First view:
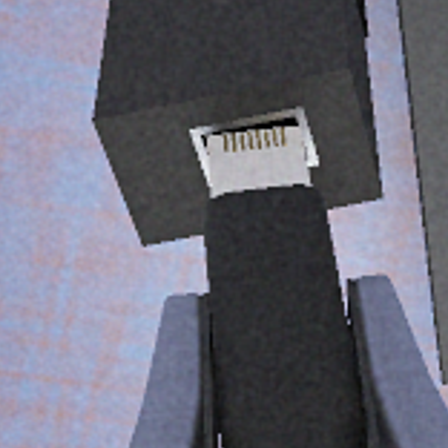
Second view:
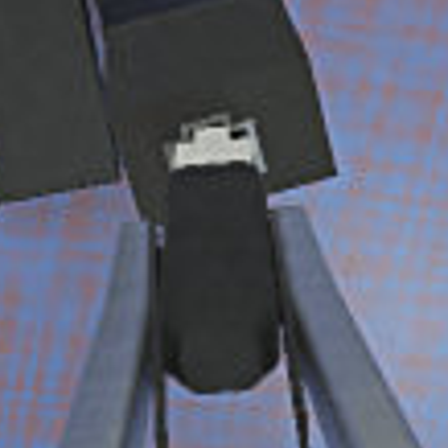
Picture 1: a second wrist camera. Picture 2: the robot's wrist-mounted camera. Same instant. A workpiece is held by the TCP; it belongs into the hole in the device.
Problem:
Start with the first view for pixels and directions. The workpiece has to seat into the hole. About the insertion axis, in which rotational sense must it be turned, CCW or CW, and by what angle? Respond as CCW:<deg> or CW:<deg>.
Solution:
CCW:10
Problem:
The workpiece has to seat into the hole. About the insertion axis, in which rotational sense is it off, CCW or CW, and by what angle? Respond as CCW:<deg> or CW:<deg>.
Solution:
CW:10
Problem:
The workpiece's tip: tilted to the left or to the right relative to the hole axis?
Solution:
left
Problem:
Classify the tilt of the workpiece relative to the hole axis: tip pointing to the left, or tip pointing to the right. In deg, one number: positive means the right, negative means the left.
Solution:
-5
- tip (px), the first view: (255, 150)
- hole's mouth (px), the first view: (255, 147)
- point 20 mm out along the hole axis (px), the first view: (255, 254)
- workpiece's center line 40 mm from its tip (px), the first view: (287, 386)
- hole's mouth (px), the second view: (214, 158)
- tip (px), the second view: (215, 159)
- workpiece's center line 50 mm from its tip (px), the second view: (220, 336)
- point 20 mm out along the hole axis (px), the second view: (227, 216)
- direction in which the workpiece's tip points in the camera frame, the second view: [-0.08, -0.36, 0.93]
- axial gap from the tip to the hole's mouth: 0.6 mm
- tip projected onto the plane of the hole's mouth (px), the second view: (214, 158)
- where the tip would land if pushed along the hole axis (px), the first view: (255, 147)
